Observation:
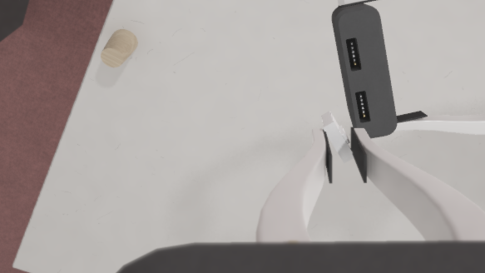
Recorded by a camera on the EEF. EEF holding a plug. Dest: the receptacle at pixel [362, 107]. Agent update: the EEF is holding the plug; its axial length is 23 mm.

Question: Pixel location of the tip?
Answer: (333, 127)
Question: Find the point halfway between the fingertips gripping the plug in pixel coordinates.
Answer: (337, 138)
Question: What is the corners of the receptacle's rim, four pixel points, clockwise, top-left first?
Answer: (354, 92), (365, 90), (370, 121), (360, 123)
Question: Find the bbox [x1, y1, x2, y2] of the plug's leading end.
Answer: [320, 110, 346, 144]
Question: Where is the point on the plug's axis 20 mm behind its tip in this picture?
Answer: (338, 140)
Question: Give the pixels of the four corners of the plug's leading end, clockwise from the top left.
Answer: (320, 115), (329, 110), (346, 139), (338, 144)
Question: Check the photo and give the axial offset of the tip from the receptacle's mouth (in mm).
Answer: 21 mm
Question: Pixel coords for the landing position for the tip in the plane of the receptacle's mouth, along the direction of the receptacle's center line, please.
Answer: (331, 113)
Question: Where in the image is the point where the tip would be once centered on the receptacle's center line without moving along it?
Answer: (368, 119)
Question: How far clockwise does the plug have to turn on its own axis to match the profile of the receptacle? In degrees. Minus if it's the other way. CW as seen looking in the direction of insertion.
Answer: 20
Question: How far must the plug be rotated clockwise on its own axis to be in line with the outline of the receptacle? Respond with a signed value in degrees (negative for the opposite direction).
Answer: 20
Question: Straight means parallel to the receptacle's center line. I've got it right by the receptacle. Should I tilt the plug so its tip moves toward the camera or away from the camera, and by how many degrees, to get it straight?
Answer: Tip toward the camera, 3°
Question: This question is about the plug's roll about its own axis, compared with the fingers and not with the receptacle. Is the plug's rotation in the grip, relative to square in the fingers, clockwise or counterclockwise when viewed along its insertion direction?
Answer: Counterclockwise
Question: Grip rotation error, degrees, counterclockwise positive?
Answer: +30°
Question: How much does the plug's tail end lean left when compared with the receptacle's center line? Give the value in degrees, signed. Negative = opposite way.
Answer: -3
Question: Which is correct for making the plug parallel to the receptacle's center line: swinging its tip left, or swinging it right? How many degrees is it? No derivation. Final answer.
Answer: right, 3 degrees
